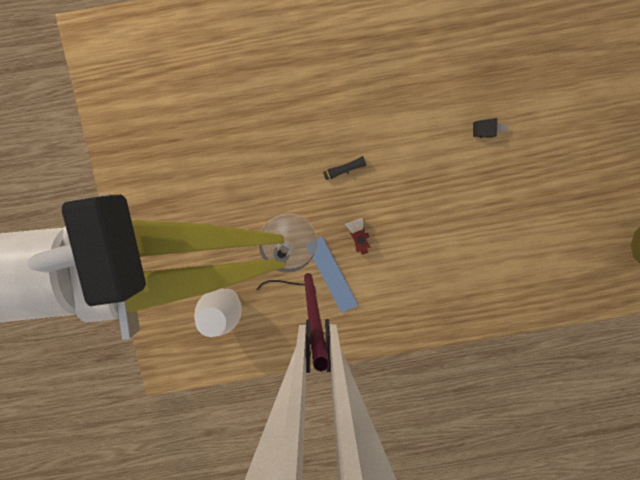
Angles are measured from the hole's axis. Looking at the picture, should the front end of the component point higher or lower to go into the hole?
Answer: lower

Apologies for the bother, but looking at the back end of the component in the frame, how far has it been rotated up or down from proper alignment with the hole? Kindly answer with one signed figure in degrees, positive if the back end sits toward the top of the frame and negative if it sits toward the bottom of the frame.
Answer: -2°

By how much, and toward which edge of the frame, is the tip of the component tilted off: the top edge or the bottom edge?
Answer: 2° toward the top edge

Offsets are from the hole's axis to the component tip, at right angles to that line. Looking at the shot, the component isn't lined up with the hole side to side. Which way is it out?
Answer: Right

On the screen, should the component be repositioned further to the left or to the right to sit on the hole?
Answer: It should be repositioned further to the left.

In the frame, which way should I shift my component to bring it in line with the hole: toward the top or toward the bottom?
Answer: top

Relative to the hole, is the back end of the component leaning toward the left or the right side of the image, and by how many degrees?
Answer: Toward the right side, 3 degrees
